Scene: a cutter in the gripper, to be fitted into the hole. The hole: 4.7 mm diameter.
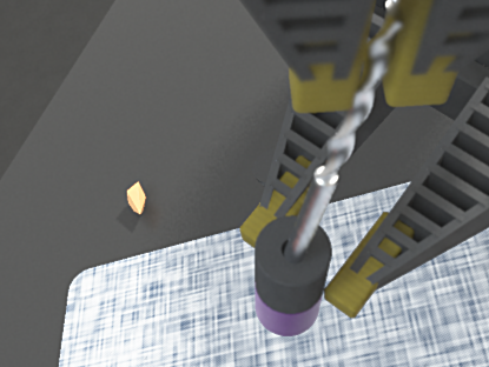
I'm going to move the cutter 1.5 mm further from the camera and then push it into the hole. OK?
Not yet. Tilt the cutter's rear end 7.9° to the left and 5.0° nearer to the camera, pivoting on its leading end. Then make that move, and slide it straight in.
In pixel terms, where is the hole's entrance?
(293, 249)
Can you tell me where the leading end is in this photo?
(293, 255)
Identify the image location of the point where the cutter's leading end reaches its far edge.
(294, 246)
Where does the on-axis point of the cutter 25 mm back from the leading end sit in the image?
(323, 185)
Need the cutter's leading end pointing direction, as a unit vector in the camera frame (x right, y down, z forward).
[-0.14, 0.50, 0.85]
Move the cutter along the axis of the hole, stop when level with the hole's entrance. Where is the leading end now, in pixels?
(293, 256)
